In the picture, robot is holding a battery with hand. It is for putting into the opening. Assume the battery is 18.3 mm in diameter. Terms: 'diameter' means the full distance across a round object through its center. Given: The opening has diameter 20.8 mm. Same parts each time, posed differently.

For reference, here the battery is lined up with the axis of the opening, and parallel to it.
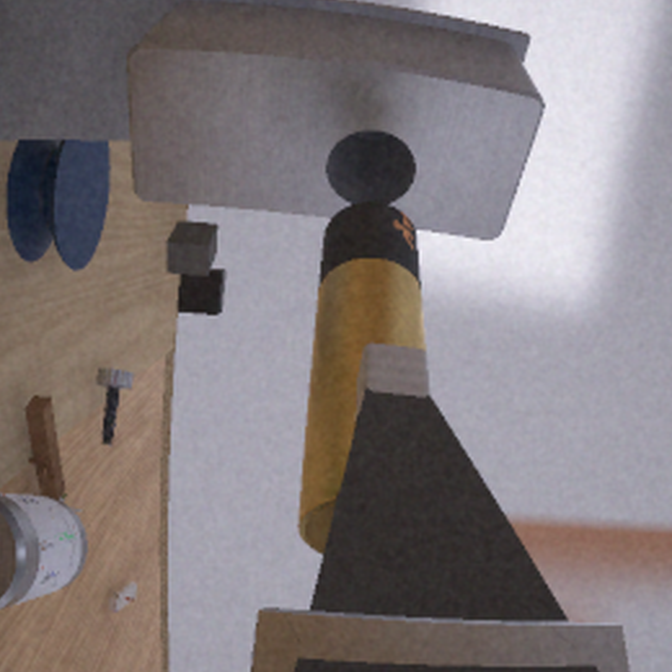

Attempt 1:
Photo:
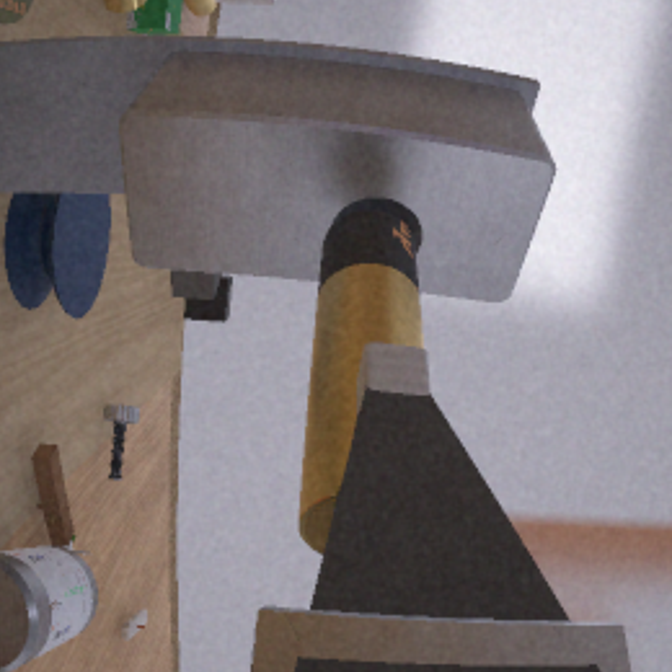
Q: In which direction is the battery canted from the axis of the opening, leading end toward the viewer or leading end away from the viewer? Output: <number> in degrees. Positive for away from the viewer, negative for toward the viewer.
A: 2
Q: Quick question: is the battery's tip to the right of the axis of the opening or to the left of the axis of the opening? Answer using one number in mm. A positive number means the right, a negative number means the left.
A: -1.5
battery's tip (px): [368, 248]
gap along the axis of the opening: 15.2 mm

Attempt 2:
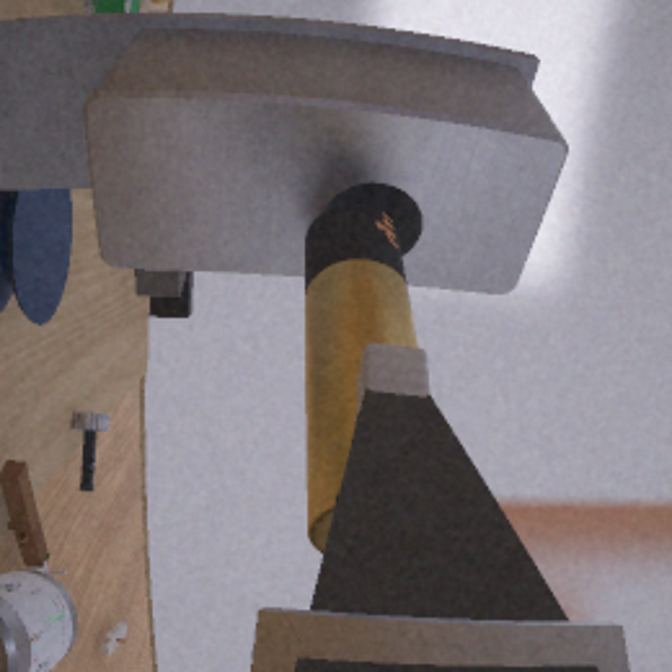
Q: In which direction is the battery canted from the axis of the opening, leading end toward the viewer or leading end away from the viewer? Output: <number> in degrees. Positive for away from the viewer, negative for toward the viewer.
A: 1
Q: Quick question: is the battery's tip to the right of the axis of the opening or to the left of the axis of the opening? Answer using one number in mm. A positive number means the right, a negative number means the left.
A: -4.3
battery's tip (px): [351, 241]
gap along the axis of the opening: 5.0 mm

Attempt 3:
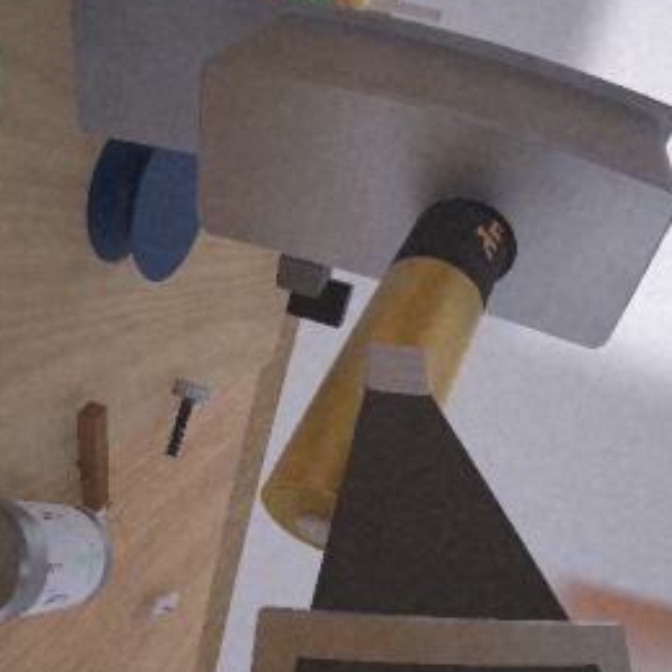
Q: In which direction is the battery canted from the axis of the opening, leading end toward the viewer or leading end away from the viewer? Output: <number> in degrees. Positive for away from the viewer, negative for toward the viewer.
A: -6
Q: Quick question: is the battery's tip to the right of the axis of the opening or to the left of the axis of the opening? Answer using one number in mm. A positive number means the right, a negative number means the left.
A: -0.9
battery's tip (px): [460, 240]
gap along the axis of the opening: 1.3 mm

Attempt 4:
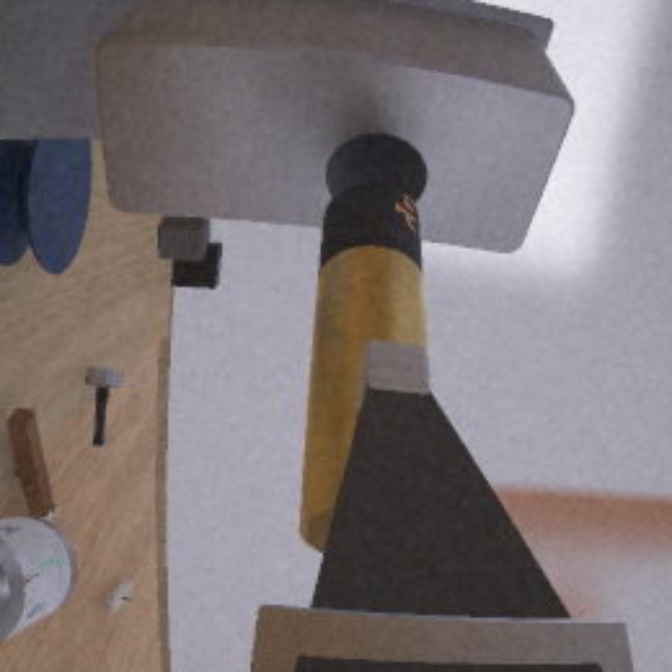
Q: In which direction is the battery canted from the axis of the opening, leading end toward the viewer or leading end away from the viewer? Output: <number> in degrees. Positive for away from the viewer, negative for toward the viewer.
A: -2
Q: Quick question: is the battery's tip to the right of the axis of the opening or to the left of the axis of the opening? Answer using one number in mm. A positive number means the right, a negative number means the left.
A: -1.1
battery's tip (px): [371, 220]
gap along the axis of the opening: 12.0 mm

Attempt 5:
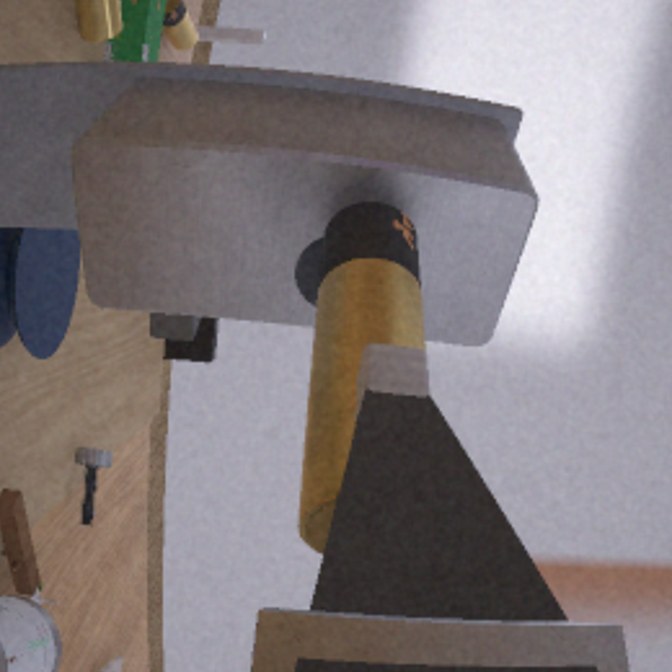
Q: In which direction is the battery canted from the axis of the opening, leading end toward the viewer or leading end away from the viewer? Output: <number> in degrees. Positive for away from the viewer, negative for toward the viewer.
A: -4
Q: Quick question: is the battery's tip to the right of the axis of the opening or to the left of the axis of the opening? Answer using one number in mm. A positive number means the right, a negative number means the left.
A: 5.0
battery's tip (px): [370, 239]
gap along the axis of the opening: 1.5 mm

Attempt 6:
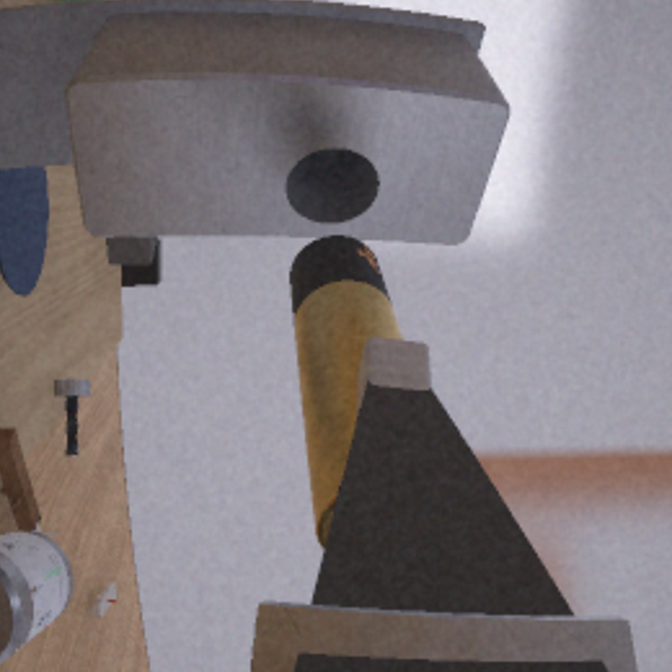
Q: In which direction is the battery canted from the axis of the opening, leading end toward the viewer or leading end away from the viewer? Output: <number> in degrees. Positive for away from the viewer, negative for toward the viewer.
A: 12
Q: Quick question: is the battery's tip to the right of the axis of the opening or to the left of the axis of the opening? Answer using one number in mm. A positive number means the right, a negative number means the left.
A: -1.9
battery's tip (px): [334, 274]
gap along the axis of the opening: 22.3 mm

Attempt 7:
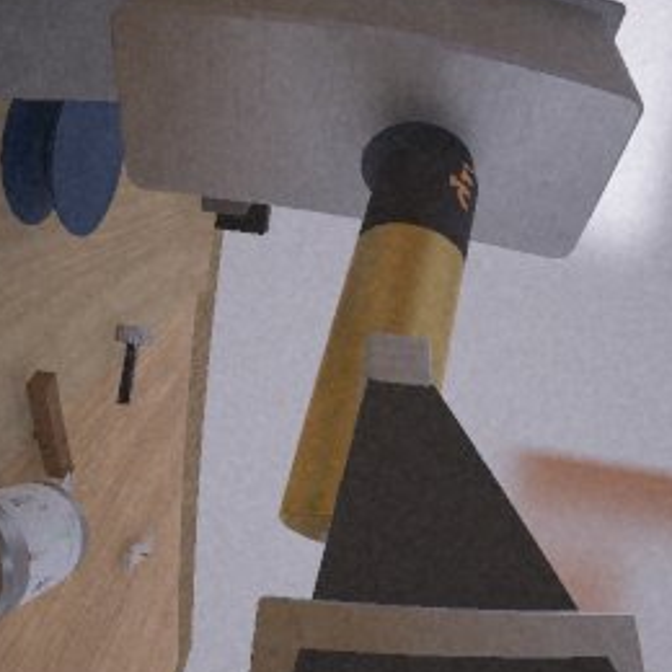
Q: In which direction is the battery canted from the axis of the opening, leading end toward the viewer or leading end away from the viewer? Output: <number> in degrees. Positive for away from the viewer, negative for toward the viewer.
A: -9
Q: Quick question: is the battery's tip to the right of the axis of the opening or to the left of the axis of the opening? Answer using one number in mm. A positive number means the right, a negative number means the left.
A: 2.2
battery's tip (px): [428, 182]
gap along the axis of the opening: 3.6 mm
